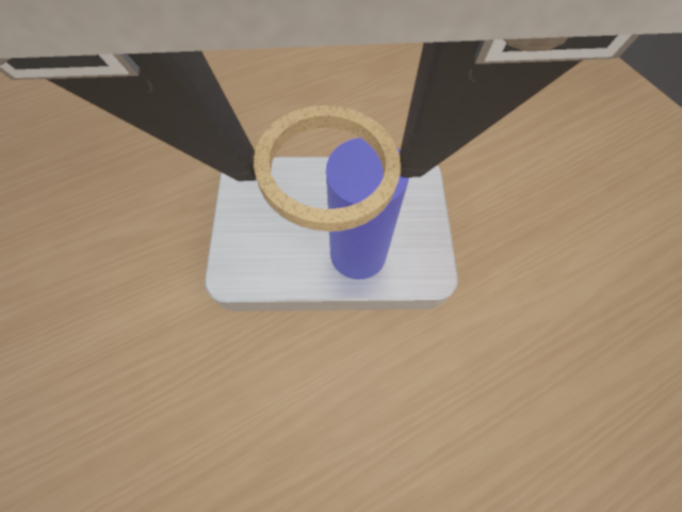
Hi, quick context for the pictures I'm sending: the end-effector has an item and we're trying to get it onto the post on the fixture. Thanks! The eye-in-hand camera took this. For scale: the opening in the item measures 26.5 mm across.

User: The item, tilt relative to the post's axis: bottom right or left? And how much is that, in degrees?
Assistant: 3° left
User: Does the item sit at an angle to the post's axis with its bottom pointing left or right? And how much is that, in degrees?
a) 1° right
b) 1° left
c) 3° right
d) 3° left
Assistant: d
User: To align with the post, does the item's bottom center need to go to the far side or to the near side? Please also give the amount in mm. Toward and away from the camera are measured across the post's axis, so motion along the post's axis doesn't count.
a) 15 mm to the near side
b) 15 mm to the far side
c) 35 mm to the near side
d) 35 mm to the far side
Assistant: b
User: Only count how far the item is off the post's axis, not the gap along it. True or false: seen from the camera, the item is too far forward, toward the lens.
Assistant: True
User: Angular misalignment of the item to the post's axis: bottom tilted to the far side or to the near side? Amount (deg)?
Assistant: 1° to the near side
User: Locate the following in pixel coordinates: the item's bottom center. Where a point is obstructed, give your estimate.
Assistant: x=327, y=170
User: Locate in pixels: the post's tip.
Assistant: x=367, y=169
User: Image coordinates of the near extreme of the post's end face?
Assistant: x=367, y=205
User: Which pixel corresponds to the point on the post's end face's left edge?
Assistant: x=325, y=168
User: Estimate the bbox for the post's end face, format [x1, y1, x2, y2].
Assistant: [326, 137, 410, 205]
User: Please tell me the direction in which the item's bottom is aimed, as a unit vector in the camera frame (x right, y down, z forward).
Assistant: [-0.06, 0.42, 0.91]
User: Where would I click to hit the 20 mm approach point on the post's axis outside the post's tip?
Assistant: x=373, y=119
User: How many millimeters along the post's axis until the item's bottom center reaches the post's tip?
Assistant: 19 mm
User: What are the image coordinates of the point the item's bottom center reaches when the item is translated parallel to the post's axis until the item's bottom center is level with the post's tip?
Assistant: x=329, y=211
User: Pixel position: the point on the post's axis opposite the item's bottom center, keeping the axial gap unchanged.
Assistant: x=373, y=123
